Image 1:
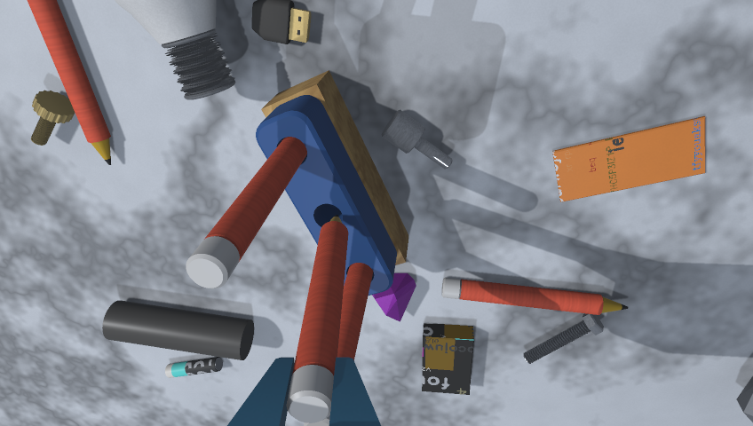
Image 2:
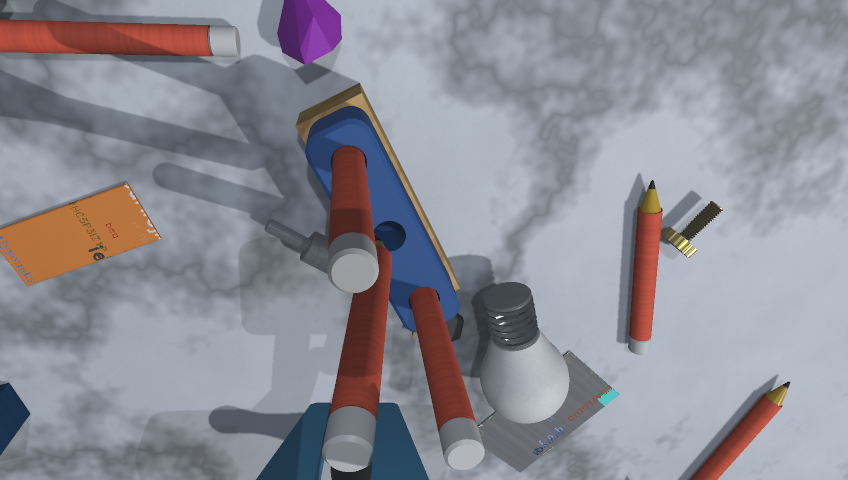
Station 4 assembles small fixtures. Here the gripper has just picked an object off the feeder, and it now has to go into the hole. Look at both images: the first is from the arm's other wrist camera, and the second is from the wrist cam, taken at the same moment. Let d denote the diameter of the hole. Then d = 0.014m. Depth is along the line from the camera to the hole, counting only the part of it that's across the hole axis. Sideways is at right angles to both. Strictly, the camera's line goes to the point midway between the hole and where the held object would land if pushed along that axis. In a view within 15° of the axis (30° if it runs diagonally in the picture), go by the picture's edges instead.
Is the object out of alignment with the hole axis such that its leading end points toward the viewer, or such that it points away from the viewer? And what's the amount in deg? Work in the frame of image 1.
away, 5°
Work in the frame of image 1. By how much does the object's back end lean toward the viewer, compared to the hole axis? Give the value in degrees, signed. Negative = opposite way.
5
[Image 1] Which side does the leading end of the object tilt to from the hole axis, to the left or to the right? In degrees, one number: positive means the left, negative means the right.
6
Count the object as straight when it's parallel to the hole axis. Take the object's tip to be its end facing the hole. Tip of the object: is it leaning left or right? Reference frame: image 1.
Left.
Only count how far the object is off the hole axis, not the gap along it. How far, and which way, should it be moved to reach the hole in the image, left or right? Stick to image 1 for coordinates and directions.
3.5 mm left
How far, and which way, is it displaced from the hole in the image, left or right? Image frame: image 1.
3.5 mm right
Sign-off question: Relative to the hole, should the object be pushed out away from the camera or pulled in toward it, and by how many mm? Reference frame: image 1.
Out away from the camera, 2.5 mm
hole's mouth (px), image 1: (328, 216)
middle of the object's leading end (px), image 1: (336, 215)
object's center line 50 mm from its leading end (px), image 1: (327, 279)
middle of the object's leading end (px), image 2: (379, 239)
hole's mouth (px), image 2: (389, 236)
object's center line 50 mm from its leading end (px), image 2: (368, 310)
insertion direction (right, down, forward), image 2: [-0.13, -0.42, 0.90]
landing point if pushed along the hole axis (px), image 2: (379, 239)
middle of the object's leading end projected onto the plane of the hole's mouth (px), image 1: (336, 215)
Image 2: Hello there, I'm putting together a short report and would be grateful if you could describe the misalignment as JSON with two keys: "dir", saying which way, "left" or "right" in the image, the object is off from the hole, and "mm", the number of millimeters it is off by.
{"dir": "left", "mm": 4.3}
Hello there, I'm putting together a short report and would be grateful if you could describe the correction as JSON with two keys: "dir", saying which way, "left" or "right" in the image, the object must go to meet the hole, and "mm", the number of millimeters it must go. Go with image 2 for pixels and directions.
{"dir": "right", "mm": 4.3}
